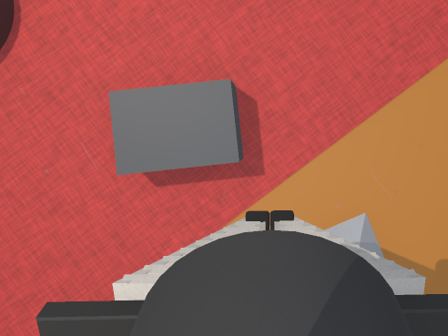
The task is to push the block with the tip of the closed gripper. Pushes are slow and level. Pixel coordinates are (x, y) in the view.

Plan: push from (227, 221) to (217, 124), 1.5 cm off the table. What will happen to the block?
It slides, and turns counterclockwise by about 20° (seen from above).
